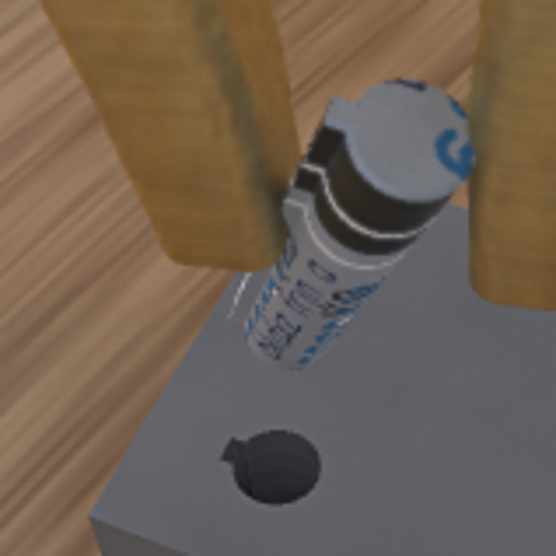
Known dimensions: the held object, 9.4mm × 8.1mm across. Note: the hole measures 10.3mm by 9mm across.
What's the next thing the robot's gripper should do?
Tilt the held object's back end 10° to the left and 24° away from the viewer, pivoting on its lower end. Turn it 10° clockwise, as seen from its back end. Shift the held object 1.9 mm to the left and 3.8 mm toward the viewer. Then push it straight in.

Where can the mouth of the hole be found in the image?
(276, 466)

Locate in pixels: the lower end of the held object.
(287, 327)

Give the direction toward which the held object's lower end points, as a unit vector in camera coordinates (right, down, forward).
[-0.24, 0.17, 0.95]

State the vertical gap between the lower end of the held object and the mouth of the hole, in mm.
17.4 mm

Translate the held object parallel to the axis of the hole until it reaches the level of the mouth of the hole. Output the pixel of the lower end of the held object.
(293, 434)

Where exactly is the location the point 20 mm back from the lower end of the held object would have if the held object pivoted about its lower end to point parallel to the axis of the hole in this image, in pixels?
(279, 171)
